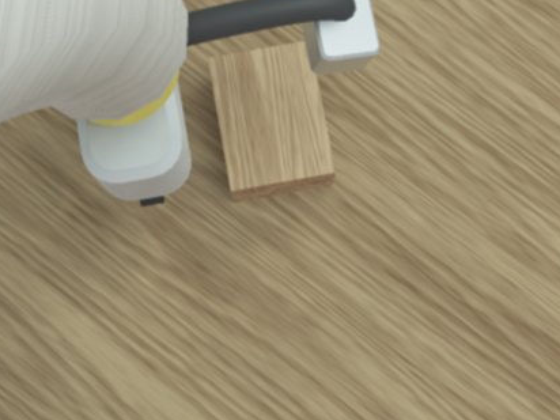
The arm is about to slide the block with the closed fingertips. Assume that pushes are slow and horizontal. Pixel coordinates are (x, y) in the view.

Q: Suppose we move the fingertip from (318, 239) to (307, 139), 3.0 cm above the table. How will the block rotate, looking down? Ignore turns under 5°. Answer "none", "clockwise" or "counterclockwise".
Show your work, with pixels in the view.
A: In the view, it goes mostly up.
The center of mass is at (271, 122).
The push's line passes right of the center of mass.
Pushing up, right of the center of mass, turns it counterclockwise.
Answer: counterclockwise
